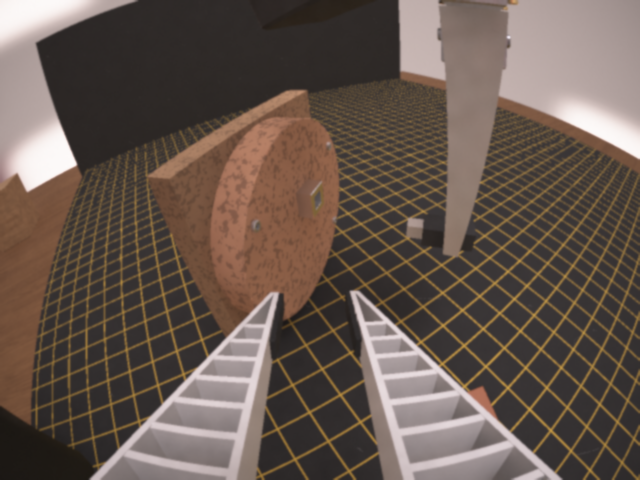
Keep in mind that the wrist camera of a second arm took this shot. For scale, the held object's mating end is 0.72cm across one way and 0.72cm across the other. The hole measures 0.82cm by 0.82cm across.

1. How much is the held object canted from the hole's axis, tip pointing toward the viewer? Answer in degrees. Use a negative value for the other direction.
5

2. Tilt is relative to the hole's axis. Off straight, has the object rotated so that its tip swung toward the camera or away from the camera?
Toward the camera

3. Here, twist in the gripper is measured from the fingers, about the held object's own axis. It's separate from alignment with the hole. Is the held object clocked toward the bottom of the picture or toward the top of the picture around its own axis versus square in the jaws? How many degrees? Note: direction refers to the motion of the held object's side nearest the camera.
Hard to tell from this view: somewhere between 27° up and 7° down. A closer look or another angle would help.

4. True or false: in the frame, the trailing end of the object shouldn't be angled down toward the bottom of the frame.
False

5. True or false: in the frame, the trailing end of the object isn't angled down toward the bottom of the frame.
True

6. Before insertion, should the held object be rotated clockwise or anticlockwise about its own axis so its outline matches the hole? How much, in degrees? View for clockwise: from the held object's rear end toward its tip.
Unclear from this view: somewhere between 16° clockwise and 18° anticlockwise. I'd look again from closer, or from another side.

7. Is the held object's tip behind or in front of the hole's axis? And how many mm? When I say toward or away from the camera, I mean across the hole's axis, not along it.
1.3 mm behind
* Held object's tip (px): [407, 227]
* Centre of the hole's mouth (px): [318, 199]
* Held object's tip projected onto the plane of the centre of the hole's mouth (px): [317, 211]
